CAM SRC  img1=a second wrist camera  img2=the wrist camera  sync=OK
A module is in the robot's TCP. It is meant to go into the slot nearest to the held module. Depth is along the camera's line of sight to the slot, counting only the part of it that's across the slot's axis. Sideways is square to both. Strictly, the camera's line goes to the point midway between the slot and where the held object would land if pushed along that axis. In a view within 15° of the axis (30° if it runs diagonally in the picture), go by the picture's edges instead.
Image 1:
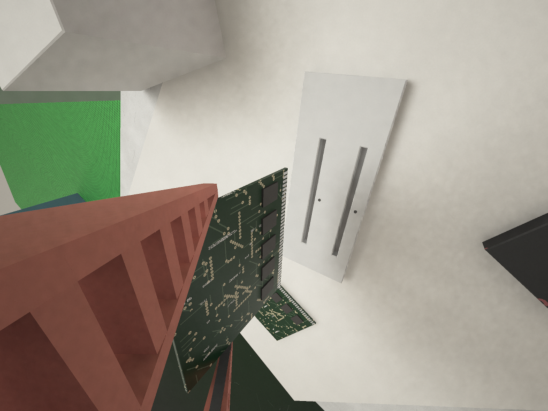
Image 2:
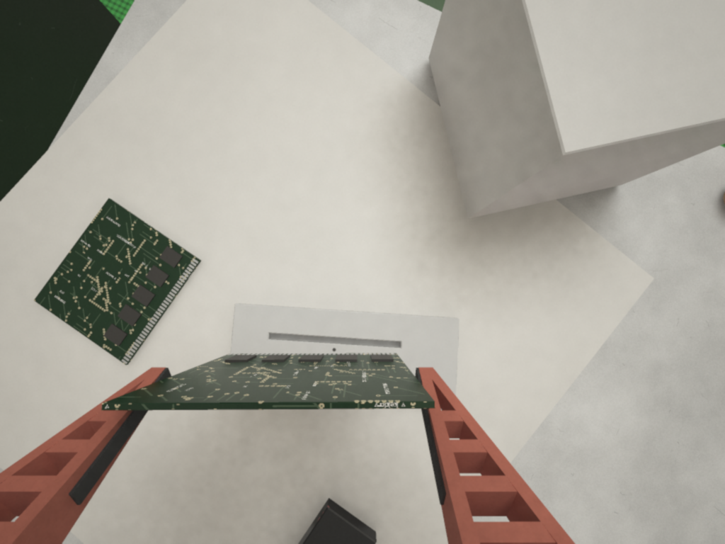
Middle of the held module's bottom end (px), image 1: [282, 233]
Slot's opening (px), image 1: [312, 197]
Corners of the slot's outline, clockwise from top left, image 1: [320, 138], [326, 139], [306, 244], [301, 242]
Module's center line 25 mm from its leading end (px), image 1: [254, 258]
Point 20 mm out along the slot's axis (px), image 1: [299, 209]
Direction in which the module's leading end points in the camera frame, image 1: [0.55, -0.36, 0.75]
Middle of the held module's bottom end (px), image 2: [313, 355]
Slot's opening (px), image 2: [334, 340]
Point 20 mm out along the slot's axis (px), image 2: [331, 347]
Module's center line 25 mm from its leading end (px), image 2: [303, 366]
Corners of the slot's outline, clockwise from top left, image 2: [268, 333], [401, 341], [400, 348], [268, 339]
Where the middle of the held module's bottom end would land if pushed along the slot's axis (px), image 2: [324, 340]
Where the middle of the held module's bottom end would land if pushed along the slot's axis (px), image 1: [311, 205]

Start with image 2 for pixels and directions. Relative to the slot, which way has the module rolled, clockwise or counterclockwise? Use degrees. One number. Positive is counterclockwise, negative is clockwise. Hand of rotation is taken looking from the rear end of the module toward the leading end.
3.8

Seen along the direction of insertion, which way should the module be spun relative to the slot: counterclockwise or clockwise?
It should be spun clockwise.

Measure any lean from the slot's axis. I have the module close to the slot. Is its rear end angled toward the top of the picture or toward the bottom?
Top

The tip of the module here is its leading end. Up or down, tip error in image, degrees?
Down 2.7°

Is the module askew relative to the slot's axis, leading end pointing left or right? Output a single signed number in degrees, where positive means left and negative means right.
0.7

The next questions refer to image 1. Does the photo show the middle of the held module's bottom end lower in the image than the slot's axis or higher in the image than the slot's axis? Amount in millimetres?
3 mm lower
